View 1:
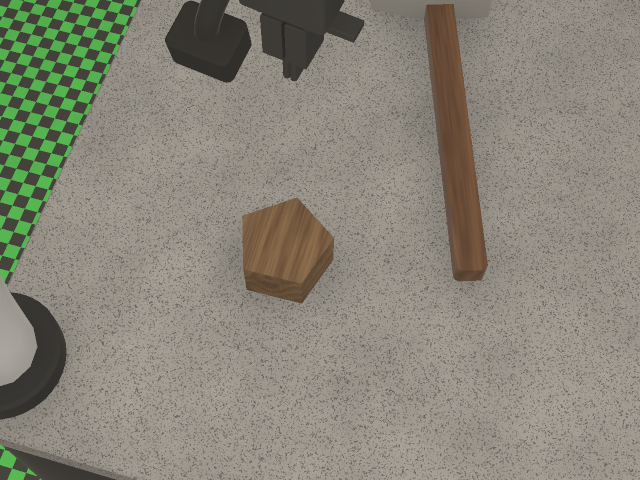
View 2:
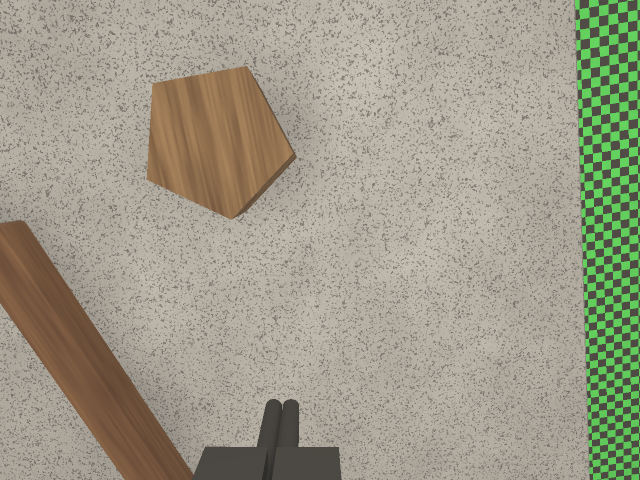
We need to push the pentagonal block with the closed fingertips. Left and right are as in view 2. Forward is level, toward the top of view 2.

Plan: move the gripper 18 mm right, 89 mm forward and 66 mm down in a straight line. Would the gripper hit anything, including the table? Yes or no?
No
